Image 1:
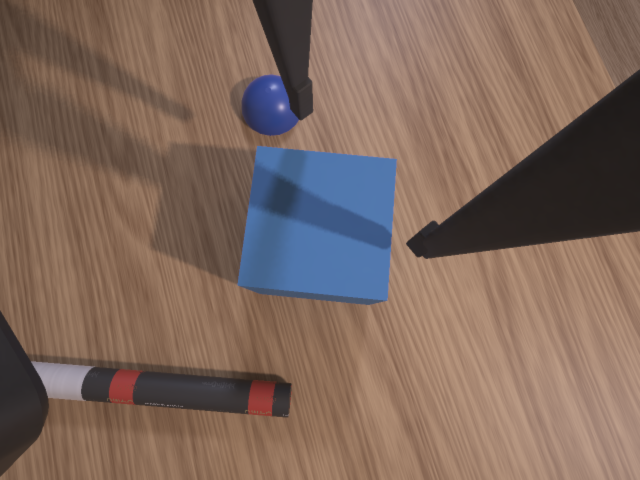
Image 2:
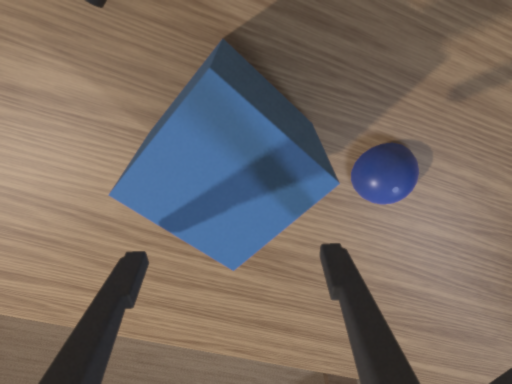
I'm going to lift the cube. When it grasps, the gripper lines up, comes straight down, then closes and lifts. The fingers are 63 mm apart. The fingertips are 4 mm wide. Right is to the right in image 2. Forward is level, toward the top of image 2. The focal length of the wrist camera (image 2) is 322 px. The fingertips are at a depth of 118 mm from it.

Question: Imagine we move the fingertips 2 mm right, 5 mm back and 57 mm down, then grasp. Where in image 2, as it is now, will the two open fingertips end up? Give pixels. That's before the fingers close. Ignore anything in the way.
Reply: [182, 185] and [302, 180]

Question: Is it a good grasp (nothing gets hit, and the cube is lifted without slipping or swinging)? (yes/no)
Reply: no
